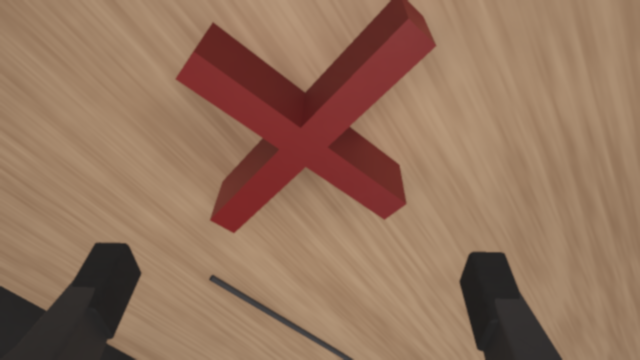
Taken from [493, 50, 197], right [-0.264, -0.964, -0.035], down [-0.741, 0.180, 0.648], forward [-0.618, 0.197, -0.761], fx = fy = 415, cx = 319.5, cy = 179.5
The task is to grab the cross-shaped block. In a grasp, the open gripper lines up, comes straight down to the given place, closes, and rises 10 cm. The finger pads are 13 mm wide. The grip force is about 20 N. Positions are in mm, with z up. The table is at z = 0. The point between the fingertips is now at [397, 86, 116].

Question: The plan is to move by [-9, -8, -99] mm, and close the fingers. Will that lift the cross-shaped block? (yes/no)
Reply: yes

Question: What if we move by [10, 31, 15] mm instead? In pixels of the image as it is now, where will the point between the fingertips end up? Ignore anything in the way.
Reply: [177, 301]

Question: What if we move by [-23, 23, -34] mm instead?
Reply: [268, 239]

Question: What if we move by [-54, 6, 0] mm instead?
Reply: [324, 350]
